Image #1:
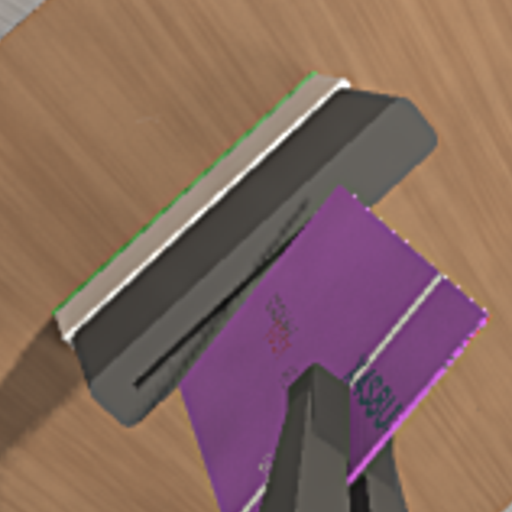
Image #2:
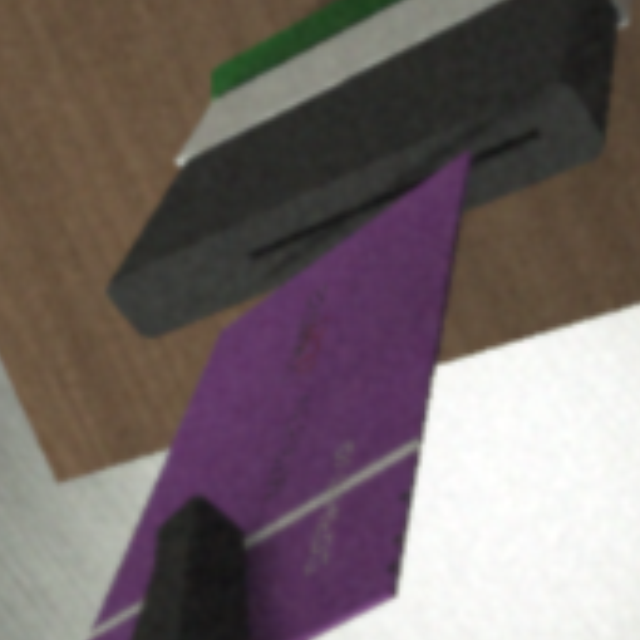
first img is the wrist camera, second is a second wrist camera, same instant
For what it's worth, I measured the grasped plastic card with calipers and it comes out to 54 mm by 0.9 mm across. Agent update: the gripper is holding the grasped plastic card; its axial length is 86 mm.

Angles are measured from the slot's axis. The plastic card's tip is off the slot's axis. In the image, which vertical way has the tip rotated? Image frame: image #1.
Up
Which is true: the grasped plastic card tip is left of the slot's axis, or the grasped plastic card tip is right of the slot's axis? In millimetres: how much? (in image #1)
5.0 mm right
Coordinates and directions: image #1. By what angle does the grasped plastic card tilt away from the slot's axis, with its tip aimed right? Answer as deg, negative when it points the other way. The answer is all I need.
3
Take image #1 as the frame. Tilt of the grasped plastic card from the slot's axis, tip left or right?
right
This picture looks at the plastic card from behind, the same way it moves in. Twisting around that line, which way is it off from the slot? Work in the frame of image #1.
Counterclockwise.
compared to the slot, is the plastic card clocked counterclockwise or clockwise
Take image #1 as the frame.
counterclockwise
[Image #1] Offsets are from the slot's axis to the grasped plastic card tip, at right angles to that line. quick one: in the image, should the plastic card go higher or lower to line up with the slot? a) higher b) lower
b
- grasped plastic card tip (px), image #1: [258, 286]
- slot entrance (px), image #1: [227, 301]
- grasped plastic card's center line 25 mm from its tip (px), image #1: [282, 325]
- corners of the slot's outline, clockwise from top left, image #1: [135, 382], [315, 216], [319, 221], [139, 387]
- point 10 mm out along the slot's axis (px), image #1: [237, 311]
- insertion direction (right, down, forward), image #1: [-0.29, -0.30, 0.91]
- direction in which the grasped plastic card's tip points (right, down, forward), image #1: [-0.24, -0.39, 0.89]
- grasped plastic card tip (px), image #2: [337, 248]
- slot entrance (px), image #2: [383, 200]
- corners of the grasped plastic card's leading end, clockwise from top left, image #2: [226, 326], [461, 154], [465, 158], [230, 329]
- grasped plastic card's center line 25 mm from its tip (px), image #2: [307, 340]
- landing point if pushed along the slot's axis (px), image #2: [349, 217]
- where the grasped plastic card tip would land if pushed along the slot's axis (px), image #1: [249, 278]
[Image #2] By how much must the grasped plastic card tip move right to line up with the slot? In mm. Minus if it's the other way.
4.1
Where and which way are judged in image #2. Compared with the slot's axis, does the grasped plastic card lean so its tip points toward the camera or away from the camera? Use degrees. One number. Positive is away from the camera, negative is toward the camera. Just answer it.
5
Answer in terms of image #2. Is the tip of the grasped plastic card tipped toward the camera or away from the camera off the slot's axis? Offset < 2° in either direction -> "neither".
away
